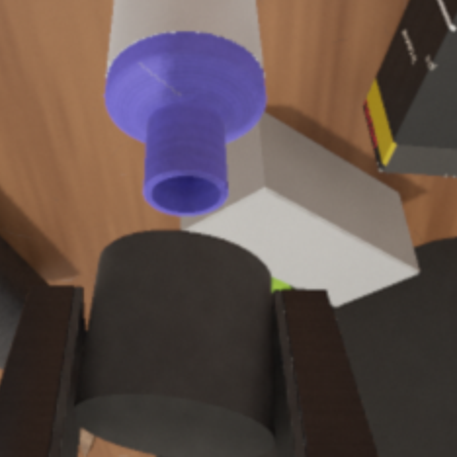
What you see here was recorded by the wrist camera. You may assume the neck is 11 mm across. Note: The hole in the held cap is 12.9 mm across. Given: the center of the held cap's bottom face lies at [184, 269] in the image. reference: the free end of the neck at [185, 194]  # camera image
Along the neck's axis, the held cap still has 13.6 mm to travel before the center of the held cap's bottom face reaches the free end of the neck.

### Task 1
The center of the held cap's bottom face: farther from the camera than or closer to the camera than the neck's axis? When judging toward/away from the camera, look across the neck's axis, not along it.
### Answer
closer

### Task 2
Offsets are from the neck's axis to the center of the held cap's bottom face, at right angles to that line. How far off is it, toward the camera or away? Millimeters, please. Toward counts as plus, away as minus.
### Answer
+11.0 mm

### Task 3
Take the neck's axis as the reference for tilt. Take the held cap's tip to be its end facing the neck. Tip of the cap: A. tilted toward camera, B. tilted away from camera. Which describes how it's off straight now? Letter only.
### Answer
A

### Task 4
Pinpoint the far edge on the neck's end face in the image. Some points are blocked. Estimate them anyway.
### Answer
[186, 216]

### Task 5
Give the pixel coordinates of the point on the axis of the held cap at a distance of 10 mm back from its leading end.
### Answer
[175, 390]

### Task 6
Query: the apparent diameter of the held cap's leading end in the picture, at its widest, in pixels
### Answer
174

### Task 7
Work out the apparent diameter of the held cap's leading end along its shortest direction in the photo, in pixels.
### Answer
75

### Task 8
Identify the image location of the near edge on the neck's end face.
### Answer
[185, 171]

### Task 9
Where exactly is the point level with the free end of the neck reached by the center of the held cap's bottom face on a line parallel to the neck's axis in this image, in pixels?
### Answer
[184, 145]

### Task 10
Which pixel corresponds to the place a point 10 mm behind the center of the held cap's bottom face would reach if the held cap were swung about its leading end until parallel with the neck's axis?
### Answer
[185, 389]
